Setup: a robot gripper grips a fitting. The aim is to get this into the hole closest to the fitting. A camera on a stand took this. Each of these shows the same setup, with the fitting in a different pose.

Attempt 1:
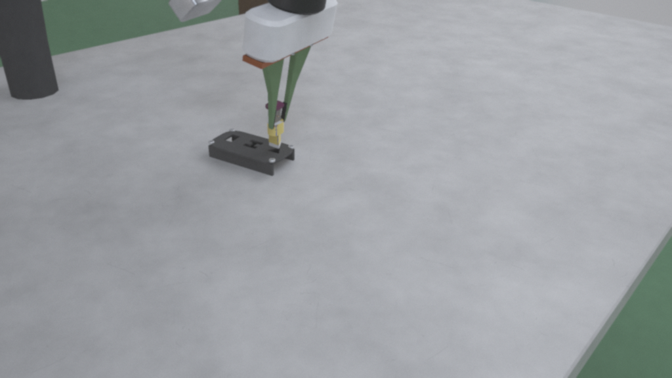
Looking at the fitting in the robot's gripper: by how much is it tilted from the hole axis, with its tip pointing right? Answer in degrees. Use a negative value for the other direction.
0

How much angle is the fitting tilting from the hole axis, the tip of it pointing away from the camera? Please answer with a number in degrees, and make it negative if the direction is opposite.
0

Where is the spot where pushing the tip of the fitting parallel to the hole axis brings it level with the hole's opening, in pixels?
(276, 149)

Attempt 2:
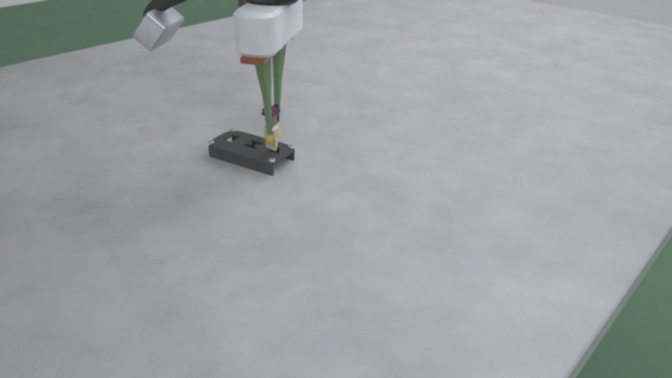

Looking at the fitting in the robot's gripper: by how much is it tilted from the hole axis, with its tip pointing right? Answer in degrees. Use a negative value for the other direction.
1

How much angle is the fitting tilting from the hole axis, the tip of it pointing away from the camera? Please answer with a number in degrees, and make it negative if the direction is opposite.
13

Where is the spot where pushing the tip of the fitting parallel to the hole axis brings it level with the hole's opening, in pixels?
(273, 151)

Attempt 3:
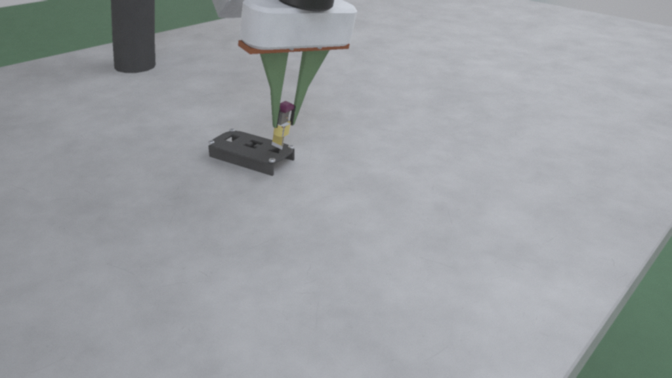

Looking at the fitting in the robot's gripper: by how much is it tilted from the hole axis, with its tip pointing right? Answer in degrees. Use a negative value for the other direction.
-10

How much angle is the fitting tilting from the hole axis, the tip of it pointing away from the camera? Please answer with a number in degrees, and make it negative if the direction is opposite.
2

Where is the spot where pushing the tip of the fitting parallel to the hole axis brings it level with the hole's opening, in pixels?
(279, 149)

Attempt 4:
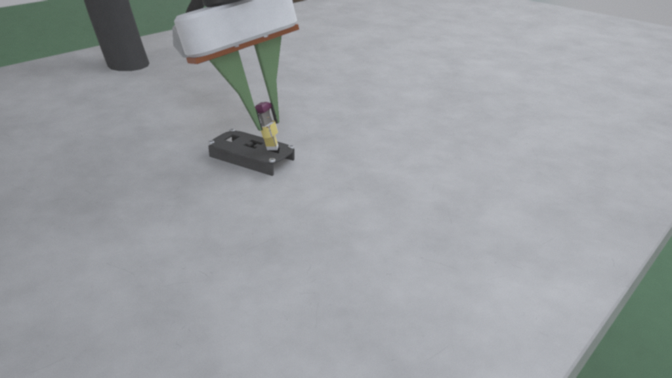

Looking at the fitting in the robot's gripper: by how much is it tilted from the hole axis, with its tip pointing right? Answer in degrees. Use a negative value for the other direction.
13

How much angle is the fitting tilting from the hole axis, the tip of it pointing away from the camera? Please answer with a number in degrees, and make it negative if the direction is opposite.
-8

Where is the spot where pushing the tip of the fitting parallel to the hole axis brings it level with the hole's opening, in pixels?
(274, 151)

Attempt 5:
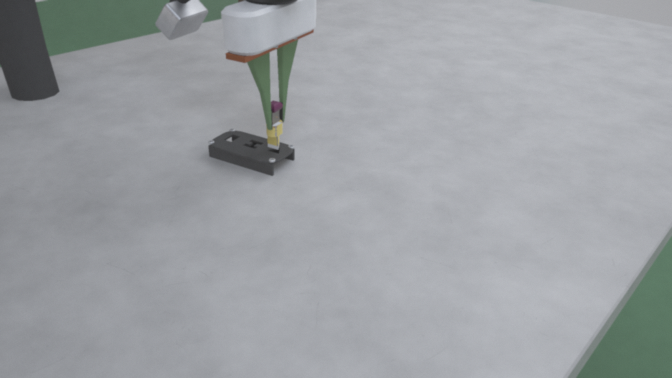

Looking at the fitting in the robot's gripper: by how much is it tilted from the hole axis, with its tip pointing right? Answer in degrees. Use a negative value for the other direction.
0

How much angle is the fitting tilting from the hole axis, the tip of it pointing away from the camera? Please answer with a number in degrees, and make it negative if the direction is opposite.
0

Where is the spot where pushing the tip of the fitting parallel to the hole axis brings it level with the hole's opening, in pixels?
(275, 150)

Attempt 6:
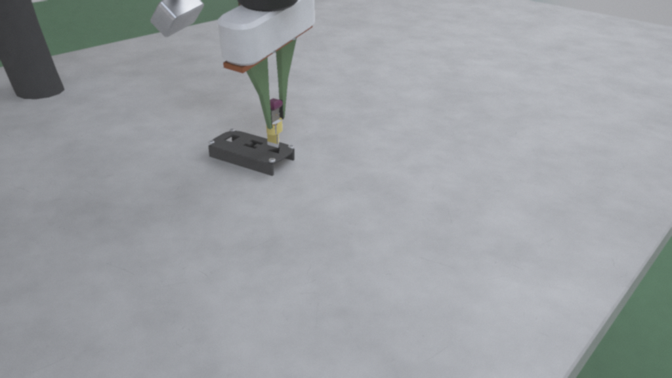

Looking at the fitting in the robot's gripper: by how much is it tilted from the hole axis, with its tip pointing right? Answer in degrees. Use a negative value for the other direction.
0

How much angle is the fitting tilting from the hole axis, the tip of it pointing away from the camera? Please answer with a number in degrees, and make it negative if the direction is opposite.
0

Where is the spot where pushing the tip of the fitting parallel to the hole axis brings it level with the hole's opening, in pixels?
(275, 150)

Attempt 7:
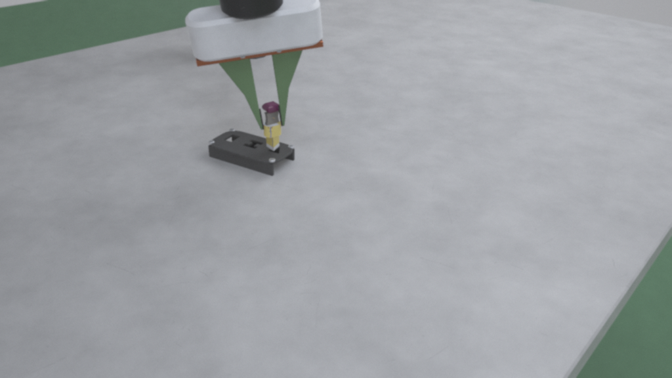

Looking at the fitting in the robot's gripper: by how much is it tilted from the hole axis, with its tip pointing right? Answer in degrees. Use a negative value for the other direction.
0

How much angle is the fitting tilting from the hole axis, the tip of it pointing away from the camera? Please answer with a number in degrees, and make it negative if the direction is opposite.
0

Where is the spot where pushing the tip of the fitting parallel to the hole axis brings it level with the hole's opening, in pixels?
(273, 151)

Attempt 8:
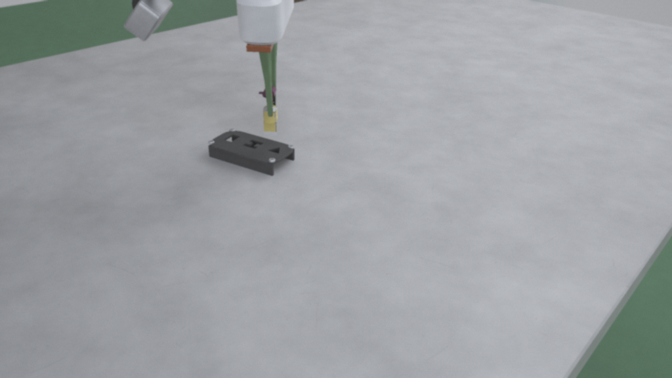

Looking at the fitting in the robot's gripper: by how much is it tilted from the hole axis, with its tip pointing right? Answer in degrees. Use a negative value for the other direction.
0

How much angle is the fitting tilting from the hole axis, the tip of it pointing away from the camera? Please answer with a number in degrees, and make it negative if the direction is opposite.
0

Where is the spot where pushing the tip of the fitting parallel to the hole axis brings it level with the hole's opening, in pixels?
(271, 149)
